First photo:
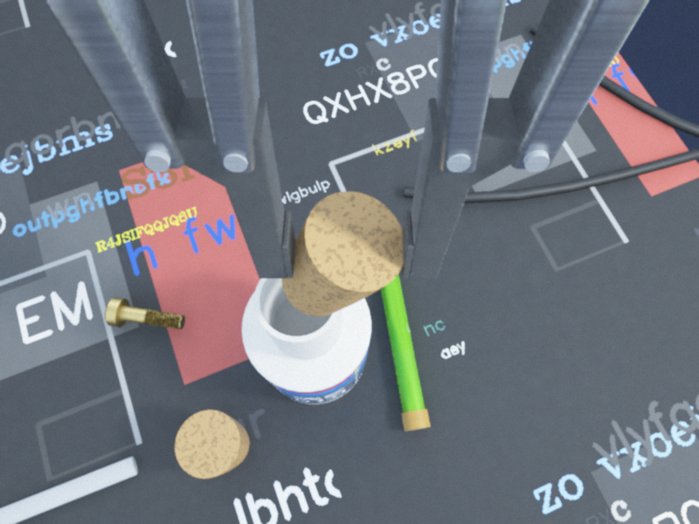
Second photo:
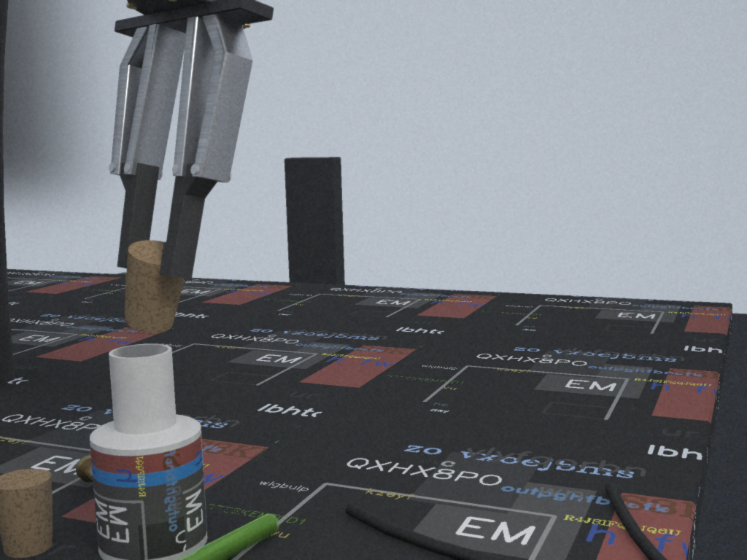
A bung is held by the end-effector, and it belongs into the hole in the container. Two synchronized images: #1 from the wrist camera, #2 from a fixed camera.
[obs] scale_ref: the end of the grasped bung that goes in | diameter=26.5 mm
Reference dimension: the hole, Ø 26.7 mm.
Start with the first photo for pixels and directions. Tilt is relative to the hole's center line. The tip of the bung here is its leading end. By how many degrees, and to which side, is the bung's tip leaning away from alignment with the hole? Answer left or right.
19 degrees, left
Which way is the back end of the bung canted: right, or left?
It's canted right.
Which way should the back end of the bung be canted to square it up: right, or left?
It should be canted left.
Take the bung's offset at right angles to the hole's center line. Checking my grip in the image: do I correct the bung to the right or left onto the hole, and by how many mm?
Left, 7.7 mm
